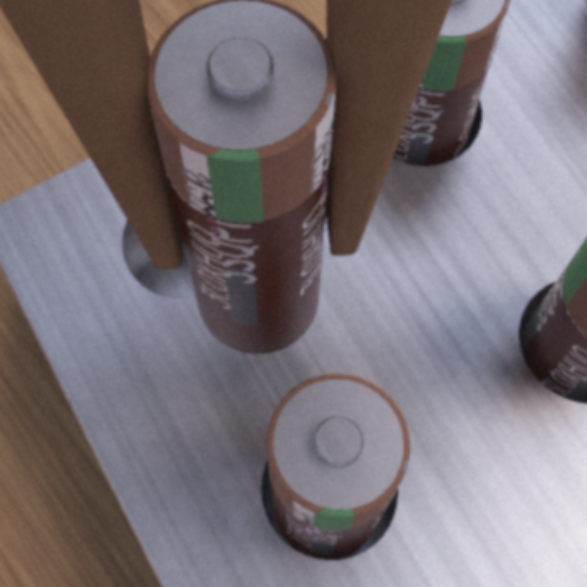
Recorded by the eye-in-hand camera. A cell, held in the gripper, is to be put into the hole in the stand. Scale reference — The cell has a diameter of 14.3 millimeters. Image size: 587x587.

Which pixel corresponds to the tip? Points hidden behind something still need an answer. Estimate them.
(258, 296)

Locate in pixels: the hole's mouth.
(183, 240)

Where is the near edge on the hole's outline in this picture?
(194, 297)

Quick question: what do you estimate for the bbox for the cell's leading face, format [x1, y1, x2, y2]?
[197, 240, 318, 354]

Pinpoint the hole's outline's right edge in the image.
(244, 228)

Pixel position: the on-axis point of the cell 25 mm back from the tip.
(251, 209)

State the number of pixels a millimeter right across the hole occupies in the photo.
7.2

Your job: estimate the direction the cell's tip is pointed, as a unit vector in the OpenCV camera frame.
[0.05, 0.40, 0.92]

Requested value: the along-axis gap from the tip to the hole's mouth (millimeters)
18.2

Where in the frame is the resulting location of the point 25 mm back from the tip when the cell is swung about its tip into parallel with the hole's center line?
(249, 214)

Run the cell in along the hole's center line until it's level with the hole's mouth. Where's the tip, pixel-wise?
(262, 339)

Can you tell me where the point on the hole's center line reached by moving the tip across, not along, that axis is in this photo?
(169, 186)

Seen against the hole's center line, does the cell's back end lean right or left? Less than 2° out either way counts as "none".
none

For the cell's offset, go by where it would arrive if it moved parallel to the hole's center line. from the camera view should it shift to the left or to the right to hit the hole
to the left

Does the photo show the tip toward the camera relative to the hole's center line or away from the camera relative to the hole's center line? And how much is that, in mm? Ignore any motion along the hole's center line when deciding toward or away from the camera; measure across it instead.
16.2 mm toward

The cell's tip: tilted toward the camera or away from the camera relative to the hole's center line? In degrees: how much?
1° toward
